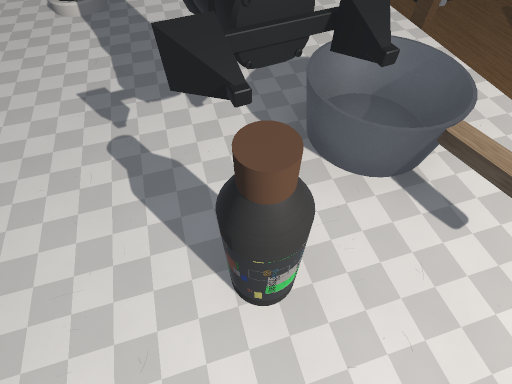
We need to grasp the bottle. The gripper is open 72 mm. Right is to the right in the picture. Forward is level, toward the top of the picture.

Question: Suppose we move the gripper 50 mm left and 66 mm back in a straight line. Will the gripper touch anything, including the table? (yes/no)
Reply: yes
